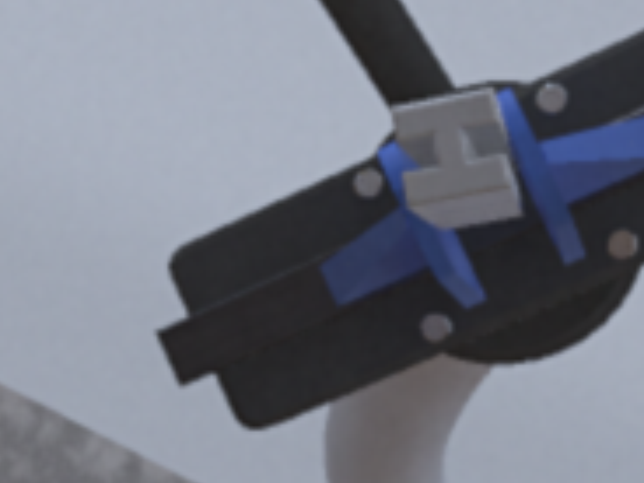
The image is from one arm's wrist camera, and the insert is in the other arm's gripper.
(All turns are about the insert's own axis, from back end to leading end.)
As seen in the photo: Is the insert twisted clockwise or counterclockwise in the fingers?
clockwise
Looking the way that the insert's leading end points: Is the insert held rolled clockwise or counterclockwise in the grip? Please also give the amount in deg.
14.3° counterclockwise
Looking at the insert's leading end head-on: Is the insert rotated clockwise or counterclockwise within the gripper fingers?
clockwise
